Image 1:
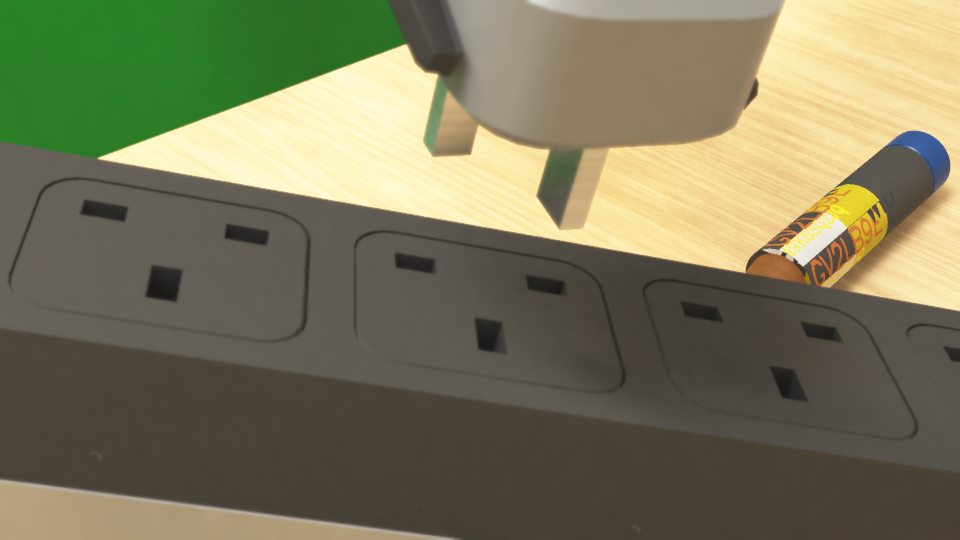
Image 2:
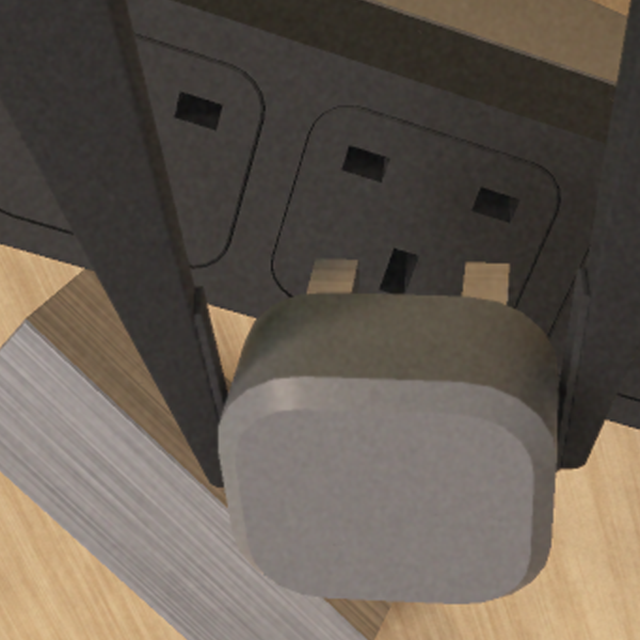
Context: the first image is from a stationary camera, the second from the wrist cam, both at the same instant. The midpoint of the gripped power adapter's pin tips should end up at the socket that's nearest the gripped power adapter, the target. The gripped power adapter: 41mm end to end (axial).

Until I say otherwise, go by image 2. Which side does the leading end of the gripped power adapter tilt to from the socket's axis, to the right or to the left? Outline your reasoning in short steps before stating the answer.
Leading end at (414, 323)
30 mm back along its center line: (394, 454)
If it were straight, that would be at (408, 442)
The difference has a component of 13.4 px to the left
At about 7.43 px/mm, that's 13.4 / 7.43 = 1.8 mm
Its tail end leans asin(1.8 / 30) = 3° that way, so its leading end points to the right
Answer: Right
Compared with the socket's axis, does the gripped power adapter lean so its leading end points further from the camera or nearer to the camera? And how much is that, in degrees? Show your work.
If it were straight, the gripped power adapter would be seen about 32° from end-on
It's seen about 36° from end-on
Its tail end leans 36 - 32 = 4° further from the camera, so its leading end points nearer to the camera
Answer: Nearer, 4°
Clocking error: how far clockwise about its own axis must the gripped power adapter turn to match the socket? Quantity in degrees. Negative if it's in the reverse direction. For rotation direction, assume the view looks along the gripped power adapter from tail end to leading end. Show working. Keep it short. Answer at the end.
Across its leading end, its midline runs from (322, 320) to (507, 326)
Matched to the socket, that would run from (325, 295) to (501, 351)
So it's rolled about 20° anticlockwise
Answer: +20
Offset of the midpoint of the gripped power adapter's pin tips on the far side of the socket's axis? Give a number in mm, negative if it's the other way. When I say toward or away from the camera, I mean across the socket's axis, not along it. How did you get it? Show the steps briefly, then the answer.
Image 2: leading end at (414, 323), socket at (412, 235)
Image 1: leading end at (537, 184), socket at (486, 307)
Let g be the gap along the axis, d the offset away from image 2's camera, and s the offset to the right in image 2
s ≈ 1.0 mm
In image 2 it looks 13.1 mm out along the axis: 0.47 g + 0.88 d = 13.1
In image 1 it looks 19.6 mm out along the axis: 0.84 g - 0.46 d + 0.26 s = 19.6
Solving: g = 24.1 mm, d = 2.0 mm
Answer: +2.0
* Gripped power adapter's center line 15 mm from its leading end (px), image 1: (562, 97)
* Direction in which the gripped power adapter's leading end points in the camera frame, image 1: [-0.21, 0.78, 0.59]
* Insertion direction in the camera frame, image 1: [-0.25, 0.82, 0.51]
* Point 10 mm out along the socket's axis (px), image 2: (411, 265)
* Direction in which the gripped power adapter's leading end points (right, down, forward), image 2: [0.09, -0.68, 0.73]
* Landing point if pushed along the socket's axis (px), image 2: (418, 246)
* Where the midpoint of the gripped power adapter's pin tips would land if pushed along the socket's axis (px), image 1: (496, 315)
